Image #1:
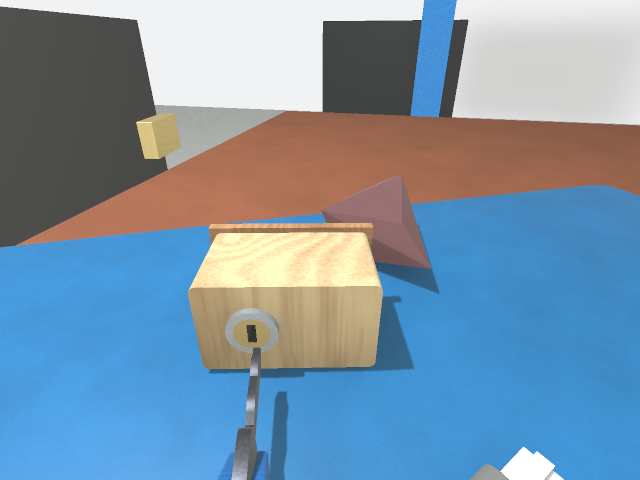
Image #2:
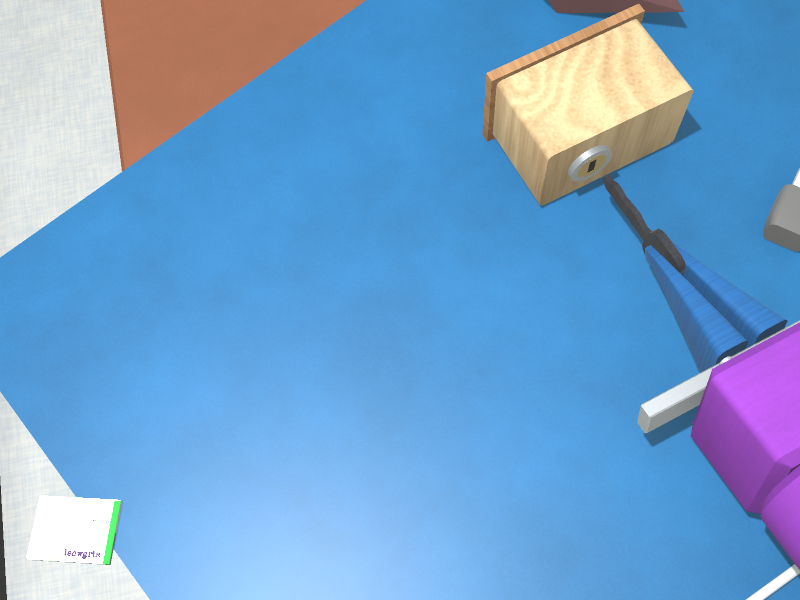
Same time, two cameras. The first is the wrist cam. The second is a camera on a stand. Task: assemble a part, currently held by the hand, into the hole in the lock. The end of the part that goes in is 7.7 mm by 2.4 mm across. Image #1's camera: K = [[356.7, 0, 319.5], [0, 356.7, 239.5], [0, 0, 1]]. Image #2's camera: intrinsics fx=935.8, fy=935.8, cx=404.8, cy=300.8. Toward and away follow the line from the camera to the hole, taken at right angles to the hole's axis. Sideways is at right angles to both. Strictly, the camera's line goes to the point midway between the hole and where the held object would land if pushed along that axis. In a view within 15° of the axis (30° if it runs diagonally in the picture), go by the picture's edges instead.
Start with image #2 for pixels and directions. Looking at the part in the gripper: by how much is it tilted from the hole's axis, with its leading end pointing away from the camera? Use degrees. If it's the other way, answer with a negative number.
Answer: -6
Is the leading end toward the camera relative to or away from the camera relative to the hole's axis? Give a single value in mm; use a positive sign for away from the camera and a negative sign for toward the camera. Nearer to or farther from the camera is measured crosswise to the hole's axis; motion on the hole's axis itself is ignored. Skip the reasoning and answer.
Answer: +2.2
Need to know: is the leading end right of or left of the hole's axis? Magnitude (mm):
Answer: right, 2.0 mm
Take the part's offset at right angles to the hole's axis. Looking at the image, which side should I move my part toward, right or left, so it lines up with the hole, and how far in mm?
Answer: Left, 2.0 mm
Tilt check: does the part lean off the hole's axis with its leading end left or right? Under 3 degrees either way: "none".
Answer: none
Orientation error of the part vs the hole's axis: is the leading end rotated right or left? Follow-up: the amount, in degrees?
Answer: left, 1 degree
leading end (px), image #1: [257, 349]
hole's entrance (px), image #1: [251, 334]
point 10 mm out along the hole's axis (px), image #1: [247, 354]
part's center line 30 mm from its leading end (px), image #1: [249, 436]
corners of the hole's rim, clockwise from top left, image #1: [246, 325], [255, 325], [257, 342], [248, 342]
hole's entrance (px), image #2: [591, 166]
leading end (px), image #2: [605, 176]
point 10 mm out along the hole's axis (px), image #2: [604, 184]
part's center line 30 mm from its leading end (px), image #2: [648, 235]
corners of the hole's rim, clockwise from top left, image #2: [589, 162], [596, 159], [593, 169], [587, 173]
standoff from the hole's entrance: 6.5 mm
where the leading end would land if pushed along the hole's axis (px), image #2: [597, 164]
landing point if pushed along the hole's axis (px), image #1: [259, 336]
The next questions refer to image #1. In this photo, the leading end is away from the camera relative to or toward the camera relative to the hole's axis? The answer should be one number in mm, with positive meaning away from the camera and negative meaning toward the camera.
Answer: +0.5
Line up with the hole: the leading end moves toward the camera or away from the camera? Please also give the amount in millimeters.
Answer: toward, 0.5 mm
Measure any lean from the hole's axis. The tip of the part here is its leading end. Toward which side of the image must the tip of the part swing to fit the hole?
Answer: Right
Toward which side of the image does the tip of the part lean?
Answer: Left
